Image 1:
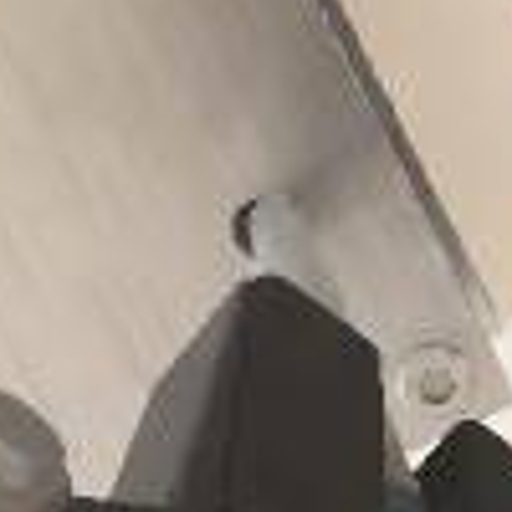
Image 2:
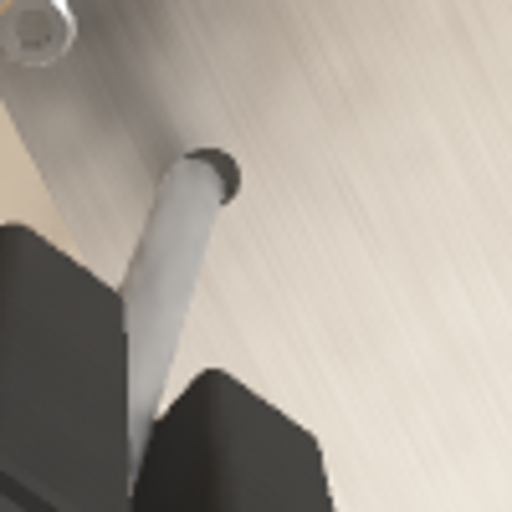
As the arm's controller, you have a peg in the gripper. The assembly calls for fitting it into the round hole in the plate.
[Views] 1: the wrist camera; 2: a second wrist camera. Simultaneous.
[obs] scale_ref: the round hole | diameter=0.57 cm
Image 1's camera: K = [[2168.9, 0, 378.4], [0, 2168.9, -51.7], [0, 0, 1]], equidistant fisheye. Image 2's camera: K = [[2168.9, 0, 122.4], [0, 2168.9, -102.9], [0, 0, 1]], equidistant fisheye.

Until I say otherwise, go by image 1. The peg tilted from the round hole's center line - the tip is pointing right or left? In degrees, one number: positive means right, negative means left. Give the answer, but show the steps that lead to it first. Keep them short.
Tip at (279, 223)
10 mm back along its center line: (292, 259)
If it were straight, that would be at (275, 259)
The difference has a component of 16.8 px right
At about 12.32 px/mm, that's 16.8 / 12.32 = 1.4 mm
Its tail end leans asin(1.4 / 10) = 8° that way, so its tip points left
Answer: -8

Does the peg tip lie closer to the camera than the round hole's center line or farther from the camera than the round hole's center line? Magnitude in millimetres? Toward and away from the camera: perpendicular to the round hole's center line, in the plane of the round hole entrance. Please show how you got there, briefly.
Image 1: tip at (279, 223), round hole at (263, 229)
Image 2: tip at (192, 188), round hole at (208, 179)
Let g be the gap along the axis, d the offset away from image 1's camera, and s the offset to the right in image 1
s ≈ 1.3 mm
In image 1 it looks -0.7 mm out along the axis: 0.3 g + 0.96 d - 0.01 s = -0.7
In image 2 it looks 0.6 mm out along the axis: 0.3 g - 0.91 d - 0.27 s = 0.6
Solving: g = 0.5 mm, d = -0.9 mm
Answer: 0.9 mm closer
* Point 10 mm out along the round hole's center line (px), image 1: (258, 265)
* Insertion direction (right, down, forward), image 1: [-0.01, -0.17, 0.99]
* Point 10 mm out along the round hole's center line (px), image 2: (213, 215)
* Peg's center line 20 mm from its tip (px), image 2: (166, 263)
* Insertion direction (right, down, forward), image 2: [-0.01, -0.17, 0.99]
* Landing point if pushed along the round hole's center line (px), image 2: (191, 186)
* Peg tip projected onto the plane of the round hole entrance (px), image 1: (279, 221)
